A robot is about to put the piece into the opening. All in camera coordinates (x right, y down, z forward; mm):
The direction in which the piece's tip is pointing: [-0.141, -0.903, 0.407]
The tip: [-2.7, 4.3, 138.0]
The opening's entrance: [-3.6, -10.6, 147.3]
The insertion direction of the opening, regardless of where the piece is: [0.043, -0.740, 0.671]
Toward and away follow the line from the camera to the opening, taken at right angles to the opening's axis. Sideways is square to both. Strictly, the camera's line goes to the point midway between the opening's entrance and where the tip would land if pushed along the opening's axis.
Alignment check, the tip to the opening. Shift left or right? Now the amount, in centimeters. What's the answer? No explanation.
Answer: Left, 0.2 cm
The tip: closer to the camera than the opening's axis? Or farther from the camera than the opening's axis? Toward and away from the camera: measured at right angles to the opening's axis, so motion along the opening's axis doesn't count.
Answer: Farther
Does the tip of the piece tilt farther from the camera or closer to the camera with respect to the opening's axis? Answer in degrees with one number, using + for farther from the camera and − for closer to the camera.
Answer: -17
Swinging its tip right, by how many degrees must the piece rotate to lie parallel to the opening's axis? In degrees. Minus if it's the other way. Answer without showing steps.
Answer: 12
